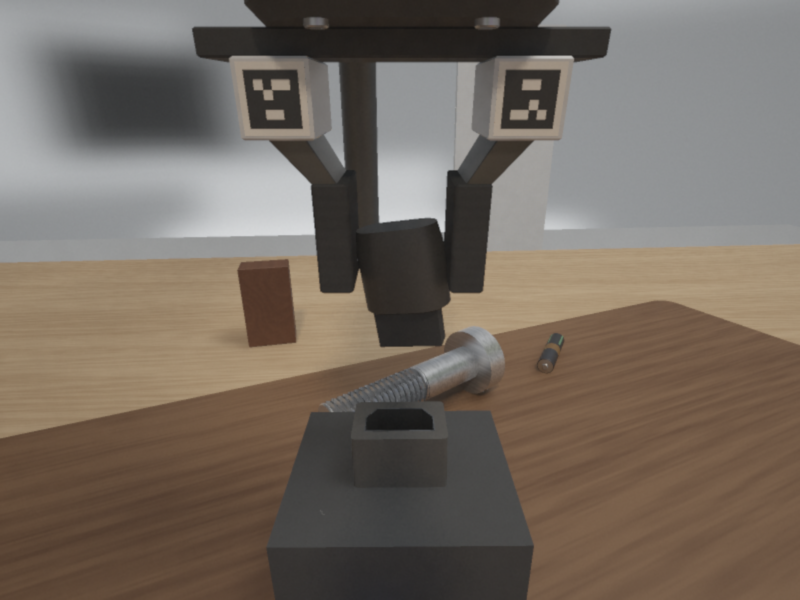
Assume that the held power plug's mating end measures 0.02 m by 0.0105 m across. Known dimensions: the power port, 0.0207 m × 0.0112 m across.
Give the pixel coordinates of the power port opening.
(399, 419)
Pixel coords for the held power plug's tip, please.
(414, 339)
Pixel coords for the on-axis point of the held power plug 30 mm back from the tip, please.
(399, 248)
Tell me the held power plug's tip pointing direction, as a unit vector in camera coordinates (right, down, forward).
[0.15, 0.92, 0.36]
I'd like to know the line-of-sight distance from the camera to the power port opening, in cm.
14.1 cm
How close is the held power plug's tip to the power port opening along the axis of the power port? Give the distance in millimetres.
22.0 mm
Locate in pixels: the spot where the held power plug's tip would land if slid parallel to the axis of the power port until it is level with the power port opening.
(414, 398)
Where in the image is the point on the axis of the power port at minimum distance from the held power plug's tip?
(398, 356)
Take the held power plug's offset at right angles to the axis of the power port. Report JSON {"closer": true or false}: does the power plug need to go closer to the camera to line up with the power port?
{"closer": true}
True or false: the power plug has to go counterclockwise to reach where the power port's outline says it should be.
True.
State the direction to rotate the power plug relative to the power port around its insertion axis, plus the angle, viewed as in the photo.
counterclockwise, 15.2°
